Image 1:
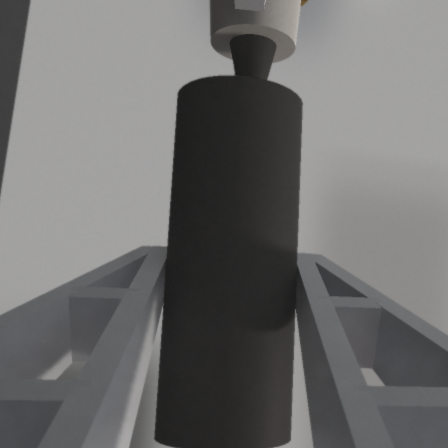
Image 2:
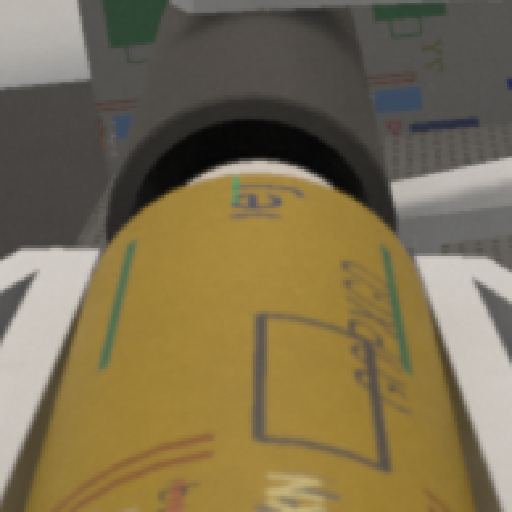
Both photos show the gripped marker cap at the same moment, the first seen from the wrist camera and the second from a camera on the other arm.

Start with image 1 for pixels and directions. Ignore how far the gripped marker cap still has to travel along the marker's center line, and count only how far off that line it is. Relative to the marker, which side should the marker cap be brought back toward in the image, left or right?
Right
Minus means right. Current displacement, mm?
1.6 mm
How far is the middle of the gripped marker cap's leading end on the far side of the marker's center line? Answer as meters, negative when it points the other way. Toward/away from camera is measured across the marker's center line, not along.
0.0005
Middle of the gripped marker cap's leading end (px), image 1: (240,100)
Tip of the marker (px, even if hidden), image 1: (251,84)
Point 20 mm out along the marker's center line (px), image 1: (245,201)
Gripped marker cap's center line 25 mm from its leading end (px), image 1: (233,248)
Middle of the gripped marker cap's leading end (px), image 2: (252,235)
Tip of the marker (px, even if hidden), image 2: (259,227)
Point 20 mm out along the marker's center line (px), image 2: (261,142)
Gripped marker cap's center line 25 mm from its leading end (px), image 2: (256,132)
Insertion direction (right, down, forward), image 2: [0.11, 0.36, -0.93]
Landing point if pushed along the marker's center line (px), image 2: (252,248)
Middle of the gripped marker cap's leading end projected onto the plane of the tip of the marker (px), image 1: (241,85)
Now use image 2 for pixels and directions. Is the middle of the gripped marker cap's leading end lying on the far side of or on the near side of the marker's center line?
Far side
